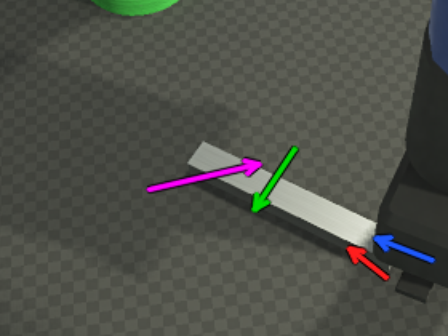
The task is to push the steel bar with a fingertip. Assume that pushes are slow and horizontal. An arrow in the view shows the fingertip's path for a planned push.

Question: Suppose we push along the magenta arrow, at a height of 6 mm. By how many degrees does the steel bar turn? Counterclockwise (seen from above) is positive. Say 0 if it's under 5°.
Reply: -24
